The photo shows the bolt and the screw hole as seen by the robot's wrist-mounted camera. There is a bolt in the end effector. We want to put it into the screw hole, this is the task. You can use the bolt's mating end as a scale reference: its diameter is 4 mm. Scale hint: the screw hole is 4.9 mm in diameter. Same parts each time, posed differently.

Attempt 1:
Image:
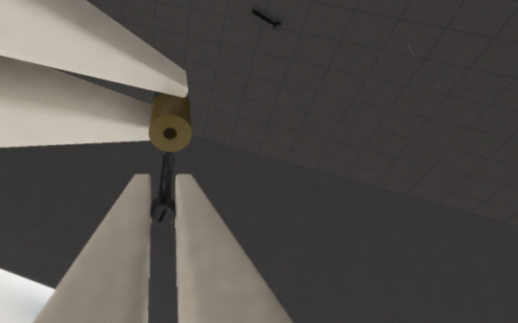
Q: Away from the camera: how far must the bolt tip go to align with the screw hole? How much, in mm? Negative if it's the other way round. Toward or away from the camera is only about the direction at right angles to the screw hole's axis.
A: -5
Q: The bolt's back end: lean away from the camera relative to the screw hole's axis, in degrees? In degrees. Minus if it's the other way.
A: 0
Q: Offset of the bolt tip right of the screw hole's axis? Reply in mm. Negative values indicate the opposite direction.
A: 0

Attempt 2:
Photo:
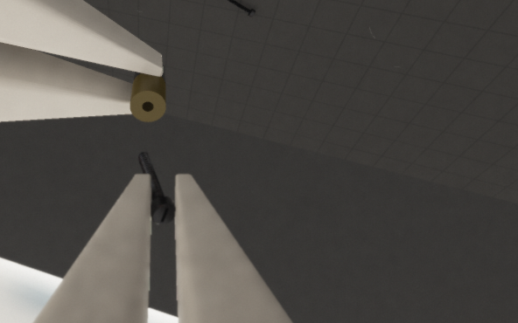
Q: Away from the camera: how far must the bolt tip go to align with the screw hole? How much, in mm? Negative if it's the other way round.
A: 2
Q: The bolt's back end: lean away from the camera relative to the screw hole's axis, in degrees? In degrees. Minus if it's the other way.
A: -2
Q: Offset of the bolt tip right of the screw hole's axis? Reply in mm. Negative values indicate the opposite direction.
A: -1

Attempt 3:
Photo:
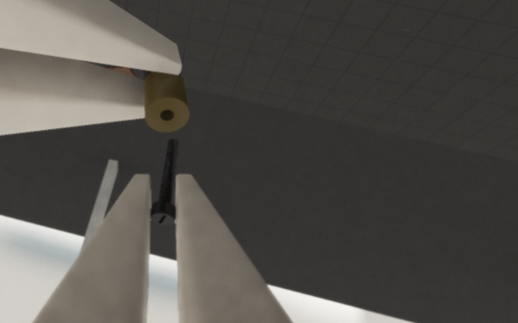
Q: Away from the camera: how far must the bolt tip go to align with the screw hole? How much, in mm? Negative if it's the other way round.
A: -6
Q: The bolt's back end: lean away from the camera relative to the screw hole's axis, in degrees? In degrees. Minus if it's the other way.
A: 9
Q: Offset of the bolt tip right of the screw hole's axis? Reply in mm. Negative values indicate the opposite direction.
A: 1
